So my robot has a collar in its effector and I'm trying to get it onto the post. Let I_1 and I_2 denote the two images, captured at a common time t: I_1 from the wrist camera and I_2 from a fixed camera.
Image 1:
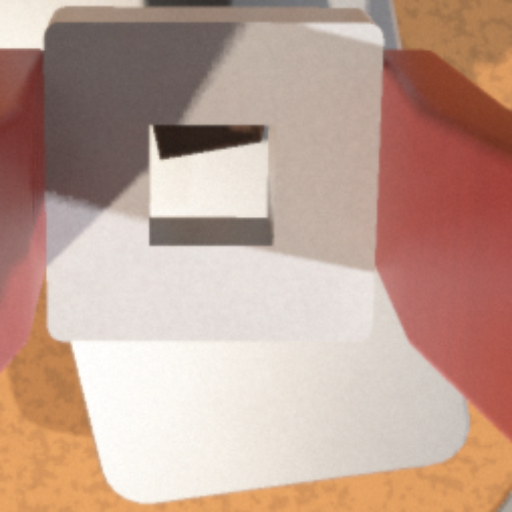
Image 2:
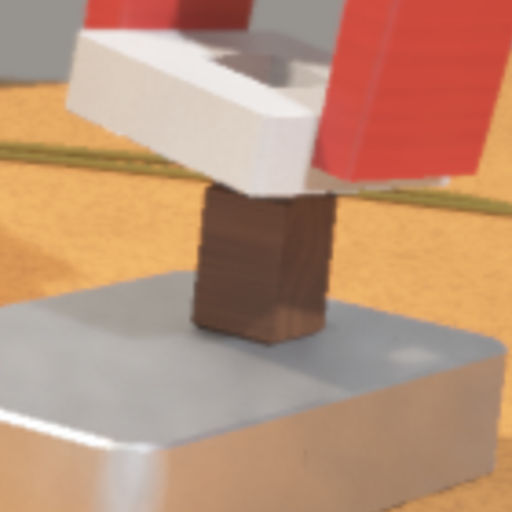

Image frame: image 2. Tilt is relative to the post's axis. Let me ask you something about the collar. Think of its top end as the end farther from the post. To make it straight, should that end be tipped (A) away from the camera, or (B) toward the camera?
A
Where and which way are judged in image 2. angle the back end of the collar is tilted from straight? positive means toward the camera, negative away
+4.0°
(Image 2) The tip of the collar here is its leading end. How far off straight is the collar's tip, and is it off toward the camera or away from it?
4.0°, away from the camera
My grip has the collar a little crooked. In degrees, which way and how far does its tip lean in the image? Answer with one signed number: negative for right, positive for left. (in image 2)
5.5°
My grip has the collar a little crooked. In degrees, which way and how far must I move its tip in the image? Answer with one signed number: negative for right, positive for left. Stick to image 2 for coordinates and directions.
-5.5°
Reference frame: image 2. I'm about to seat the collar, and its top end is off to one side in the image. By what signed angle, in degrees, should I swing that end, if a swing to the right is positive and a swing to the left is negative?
-5.5°
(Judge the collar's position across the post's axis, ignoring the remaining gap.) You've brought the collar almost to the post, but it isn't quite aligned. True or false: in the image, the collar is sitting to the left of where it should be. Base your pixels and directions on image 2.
True
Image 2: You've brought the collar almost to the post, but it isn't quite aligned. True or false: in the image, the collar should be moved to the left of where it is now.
False
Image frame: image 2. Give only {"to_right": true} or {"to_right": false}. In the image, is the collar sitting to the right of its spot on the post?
{"to_right": false}
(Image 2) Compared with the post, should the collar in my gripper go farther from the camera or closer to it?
It should go farther from the camera.
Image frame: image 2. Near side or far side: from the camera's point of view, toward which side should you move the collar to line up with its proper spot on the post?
Far side
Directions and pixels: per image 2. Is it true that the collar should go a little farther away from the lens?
Yes
